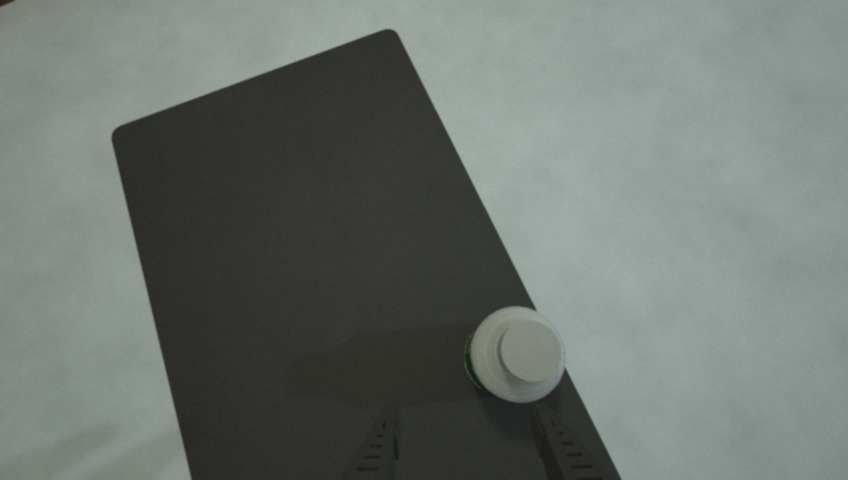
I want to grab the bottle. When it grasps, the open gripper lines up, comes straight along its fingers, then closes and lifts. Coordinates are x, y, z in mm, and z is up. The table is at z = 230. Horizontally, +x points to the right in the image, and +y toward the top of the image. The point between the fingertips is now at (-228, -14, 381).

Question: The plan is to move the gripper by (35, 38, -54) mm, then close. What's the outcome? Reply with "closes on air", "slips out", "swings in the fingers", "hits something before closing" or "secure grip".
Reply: secure grip

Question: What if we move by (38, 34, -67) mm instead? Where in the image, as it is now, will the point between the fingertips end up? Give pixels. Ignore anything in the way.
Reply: (527, 332)

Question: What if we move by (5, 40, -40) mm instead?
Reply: (469, 314)
